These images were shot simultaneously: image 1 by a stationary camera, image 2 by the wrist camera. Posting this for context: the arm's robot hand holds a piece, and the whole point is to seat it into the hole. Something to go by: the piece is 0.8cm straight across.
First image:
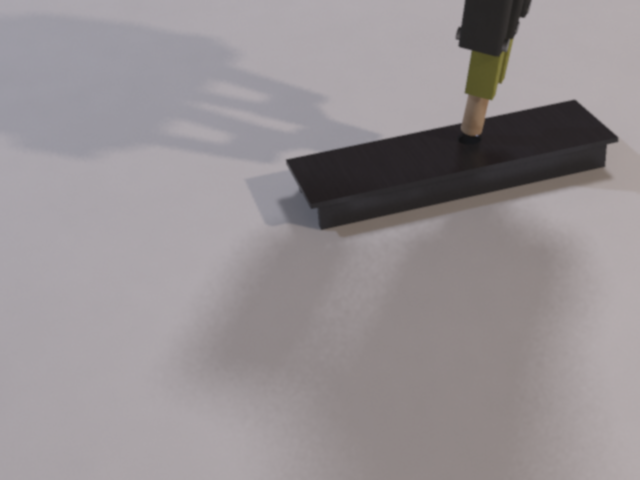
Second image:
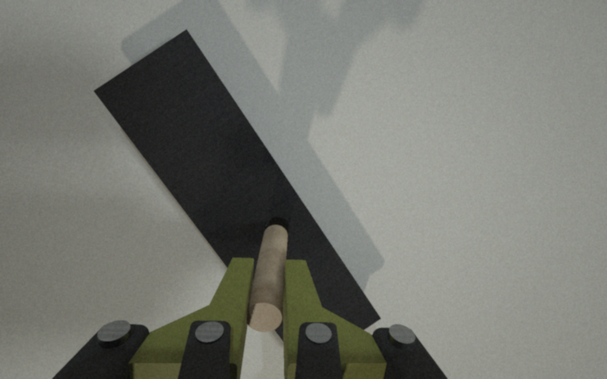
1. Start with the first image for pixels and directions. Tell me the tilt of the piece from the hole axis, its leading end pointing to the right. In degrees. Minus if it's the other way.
-11
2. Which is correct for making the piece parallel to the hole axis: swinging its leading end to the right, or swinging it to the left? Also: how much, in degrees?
11 degrees right
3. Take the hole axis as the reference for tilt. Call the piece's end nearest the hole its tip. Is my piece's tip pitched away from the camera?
Yes.
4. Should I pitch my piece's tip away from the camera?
No.
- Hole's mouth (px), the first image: (469, 138)
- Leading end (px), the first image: (471, 129)
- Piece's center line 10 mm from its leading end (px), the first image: (476, 107)
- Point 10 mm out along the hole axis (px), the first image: (469, 115)
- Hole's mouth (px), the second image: (276, 230)
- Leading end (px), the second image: (275, 235)
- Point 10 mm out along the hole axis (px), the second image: (276, 238)
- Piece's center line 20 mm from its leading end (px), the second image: (270, 270)
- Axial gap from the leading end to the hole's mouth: 4 mm
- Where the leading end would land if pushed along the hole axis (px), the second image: (275, 232)
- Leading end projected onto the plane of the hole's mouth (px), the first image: (471, 139)
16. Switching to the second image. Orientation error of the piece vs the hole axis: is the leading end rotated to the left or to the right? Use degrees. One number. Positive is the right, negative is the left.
+4
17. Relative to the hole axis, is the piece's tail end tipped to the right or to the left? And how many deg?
4 degrees left
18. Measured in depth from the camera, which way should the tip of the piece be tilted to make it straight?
Away from the camera
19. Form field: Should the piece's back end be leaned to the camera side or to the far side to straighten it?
The back end should be leaned 12° to the camera side.
